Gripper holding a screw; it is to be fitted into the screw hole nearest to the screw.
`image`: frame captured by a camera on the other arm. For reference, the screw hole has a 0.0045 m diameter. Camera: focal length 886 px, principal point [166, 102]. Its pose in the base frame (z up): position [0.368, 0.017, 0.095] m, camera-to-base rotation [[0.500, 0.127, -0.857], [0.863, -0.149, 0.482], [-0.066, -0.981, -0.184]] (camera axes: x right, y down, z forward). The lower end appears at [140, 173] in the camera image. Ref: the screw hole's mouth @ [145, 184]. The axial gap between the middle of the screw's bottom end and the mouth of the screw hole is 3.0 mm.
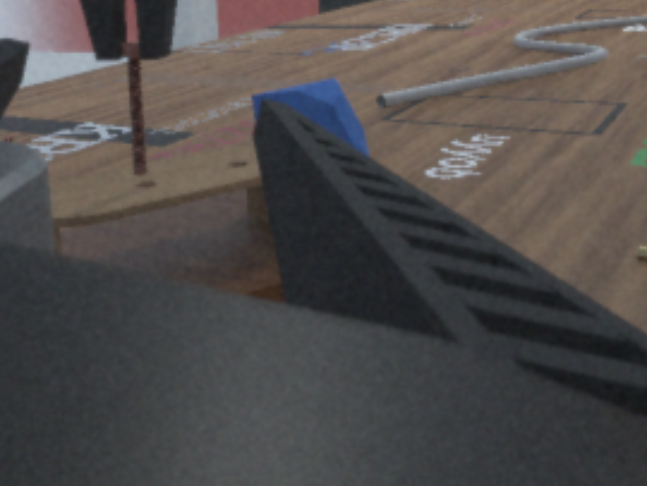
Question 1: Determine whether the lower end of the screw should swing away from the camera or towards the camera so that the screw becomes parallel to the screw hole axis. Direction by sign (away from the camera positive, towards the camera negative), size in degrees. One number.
1
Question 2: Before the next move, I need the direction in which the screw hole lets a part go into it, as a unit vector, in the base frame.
[0.00, 0.00, -1.00]
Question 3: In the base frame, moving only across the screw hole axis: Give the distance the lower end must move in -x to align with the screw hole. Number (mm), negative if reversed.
1.8
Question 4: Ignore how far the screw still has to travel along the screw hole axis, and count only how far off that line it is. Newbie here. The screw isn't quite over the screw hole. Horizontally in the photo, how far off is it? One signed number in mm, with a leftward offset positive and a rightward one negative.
+0.8 mm
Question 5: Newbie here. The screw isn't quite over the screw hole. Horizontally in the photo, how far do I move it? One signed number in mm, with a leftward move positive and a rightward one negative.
-0.8 mm
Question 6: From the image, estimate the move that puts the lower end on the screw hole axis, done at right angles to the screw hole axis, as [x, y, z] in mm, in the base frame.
[-1.8, 1.8, 0.0]
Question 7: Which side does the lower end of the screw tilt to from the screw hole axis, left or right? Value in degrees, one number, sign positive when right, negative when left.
-1
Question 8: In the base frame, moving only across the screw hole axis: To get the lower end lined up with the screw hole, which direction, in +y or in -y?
+y
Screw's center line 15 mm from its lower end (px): [136, 101]
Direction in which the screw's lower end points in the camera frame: [0.06, 0.99, 0.16]
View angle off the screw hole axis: 74°
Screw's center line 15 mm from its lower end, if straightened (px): [135, 102]
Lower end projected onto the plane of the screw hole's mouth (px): [141, 187]
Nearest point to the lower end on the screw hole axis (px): [144, 170]
